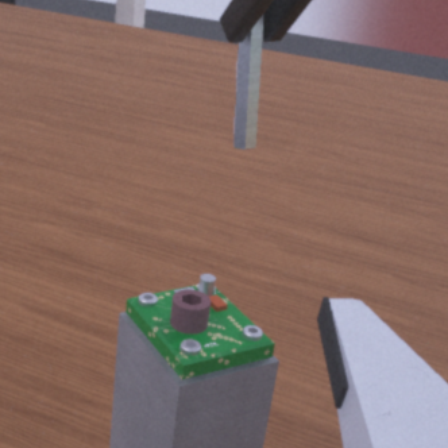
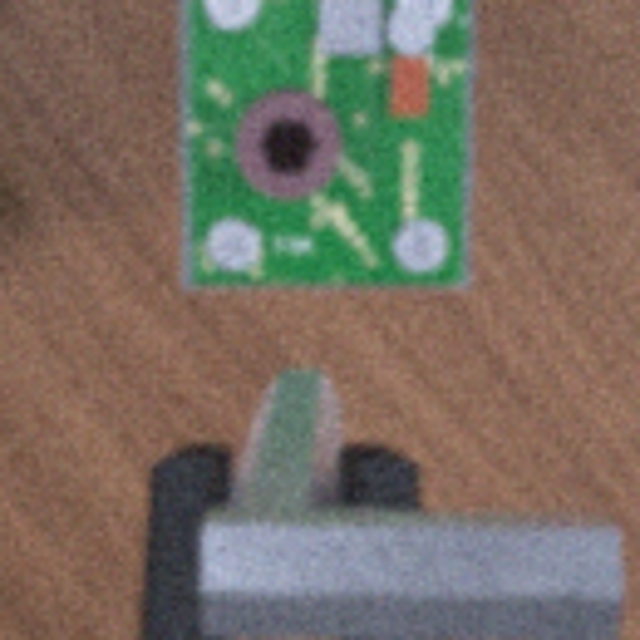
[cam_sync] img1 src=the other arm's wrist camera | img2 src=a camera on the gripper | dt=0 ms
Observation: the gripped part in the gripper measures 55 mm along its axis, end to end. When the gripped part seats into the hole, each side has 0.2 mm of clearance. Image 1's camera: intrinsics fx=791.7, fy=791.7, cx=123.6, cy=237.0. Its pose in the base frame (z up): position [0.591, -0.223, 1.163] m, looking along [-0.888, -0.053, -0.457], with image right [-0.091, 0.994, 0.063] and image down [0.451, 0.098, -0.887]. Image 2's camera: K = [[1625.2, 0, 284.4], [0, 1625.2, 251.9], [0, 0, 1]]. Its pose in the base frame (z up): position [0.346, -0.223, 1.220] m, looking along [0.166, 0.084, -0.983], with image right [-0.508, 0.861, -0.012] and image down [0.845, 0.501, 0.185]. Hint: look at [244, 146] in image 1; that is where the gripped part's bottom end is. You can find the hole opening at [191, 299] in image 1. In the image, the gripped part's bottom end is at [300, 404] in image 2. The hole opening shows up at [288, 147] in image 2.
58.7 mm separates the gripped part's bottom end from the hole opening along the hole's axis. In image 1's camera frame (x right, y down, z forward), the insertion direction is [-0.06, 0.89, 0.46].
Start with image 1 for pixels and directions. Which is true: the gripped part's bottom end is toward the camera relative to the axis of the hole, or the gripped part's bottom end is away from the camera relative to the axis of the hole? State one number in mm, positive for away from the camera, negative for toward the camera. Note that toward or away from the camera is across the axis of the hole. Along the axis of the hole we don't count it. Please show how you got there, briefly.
Leading end at [244, 146], hole at [191, 299]
Gap along the axis ≈ 58.7 mm
Pushed straight in, it lands at [219, 322]
Its miss has a component of 18.6 px toward the camera
Scale that way ≈ 1.64 px/mm
Offset = 18.6 / 1.64 = 11.3 mm
So: -11.3
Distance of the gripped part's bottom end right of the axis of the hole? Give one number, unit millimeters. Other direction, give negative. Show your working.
Leading end at [244, 146], hole at [191, 299]
Gap along the axis ≈ 58.7 mm
Pushed straight in, it lands at [219, 322]
Its miss has a component of 30.5 px right
Scale that way ≈ 3.13 px/mm
Offset = 30.5 / 3.13 = 9.7 mm
So: +9.7
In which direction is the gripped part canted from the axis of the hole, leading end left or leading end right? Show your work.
Leading end at [244, 146]
20 mm back along its center line: [248, 75]
If it were straight, that would be at [254, 77]
The difference has a component of 6.1 px left
At about 3.73 px/mm, that's 6.1 / 3.73 = 1.6 mm
Its tail end leans asin(1.6 / 20) = 5° that way, so its leading end points right
So: Right
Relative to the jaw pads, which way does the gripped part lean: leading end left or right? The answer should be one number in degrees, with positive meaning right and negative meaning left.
+2
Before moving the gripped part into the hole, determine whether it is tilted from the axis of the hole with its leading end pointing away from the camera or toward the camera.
Toward
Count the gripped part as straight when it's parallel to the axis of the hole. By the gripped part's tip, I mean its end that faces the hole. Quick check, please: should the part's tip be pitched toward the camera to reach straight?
No
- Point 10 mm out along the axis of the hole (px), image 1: [194, 273]
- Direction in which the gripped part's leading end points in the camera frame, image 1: [0.01, 0.92, 0.38]
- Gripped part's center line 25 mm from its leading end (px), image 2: [290, 467]
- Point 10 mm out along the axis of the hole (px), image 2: [287, 157]
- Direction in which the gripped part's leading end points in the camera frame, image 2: [0.04, -0.08, 1.00]
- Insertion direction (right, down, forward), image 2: [0.01, -0.19, 0.98]
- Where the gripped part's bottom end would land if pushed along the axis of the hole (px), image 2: [302, 269]
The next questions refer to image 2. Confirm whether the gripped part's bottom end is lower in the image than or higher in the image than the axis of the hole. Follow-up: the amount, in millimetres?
14.9 mm lower
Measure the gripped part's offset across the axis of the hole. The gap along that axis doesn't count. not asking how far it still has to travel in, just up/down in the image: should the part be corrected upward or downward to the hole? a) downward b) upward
b
